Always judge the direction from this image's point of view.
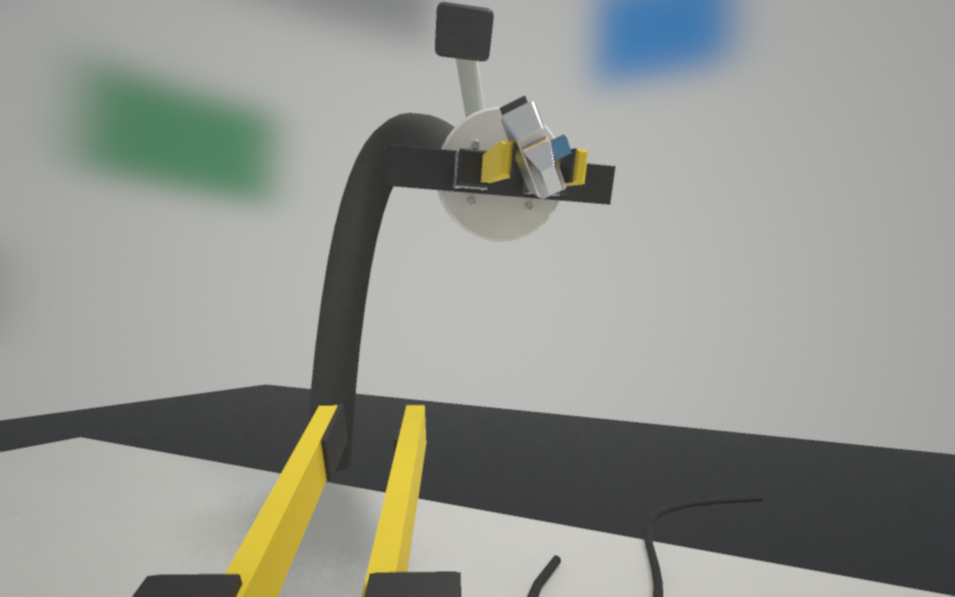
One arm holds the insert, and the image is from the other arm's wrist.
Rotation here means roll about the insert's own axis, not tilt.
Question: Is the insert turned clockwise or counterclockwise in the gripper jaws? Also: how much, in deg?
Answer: counterclockwise, 31 deg
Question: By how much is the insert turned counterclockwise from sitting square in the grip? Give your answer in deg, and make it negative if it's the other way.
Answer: +31
